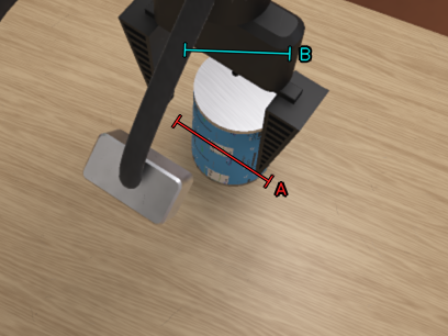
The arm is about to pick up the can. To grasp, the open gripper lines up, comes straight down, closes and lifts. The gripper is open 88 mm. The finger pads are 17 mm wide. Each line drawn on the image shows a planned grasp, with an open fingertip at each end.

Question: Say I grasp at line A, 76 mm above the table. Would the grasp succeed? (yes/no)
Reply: no
